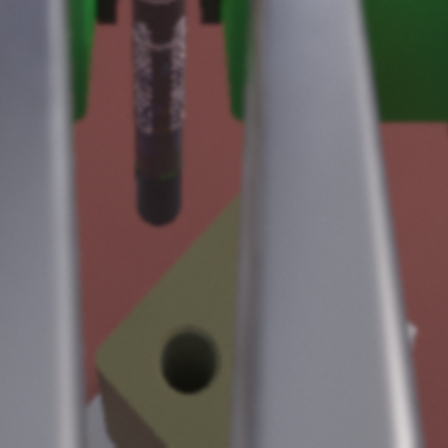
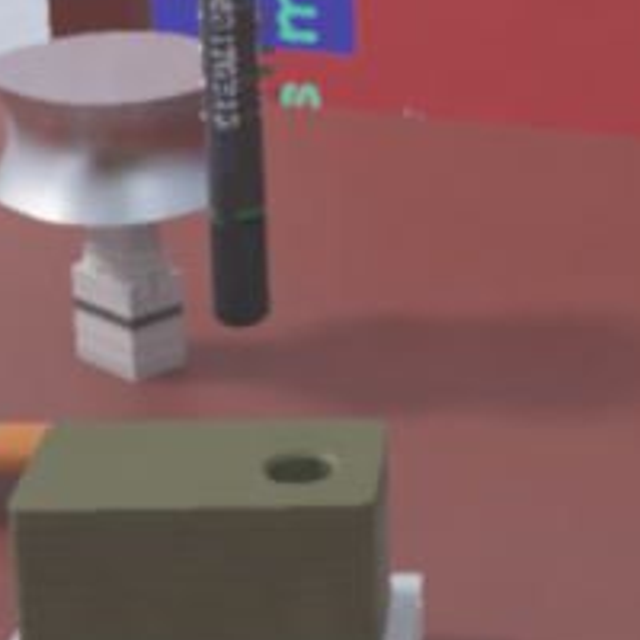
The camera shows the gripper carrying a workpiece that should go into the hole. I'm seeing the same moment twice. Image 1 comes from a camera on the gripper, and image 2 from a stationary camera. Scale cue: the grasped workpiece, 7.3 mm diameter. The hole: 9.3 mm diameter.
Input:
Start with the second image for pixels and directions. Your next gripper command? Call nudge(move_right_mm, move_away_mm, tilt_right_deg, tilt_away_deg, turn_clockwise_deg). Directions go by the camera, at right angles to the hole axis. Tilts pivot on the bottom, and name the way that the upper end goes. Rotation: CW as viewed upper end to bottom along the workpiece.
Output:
nudge(6.9, 9.9, 0, -2, 0)
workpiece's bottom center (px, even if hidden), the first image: (158, 206)
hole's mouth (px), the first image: (188, 360)
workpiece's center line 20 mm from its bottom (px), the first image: (158, 137)
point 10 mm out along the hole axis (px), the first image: (186, 332)
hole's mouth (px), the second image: (300, 466)
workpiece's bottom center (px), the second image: (242, 320)
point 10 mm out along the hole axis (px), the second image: (298, 399)
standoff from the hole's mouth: 26.1 mm
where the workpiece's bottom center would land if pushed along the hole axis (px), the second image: (249, 502)
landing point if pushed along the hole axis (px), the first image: (164, 287)
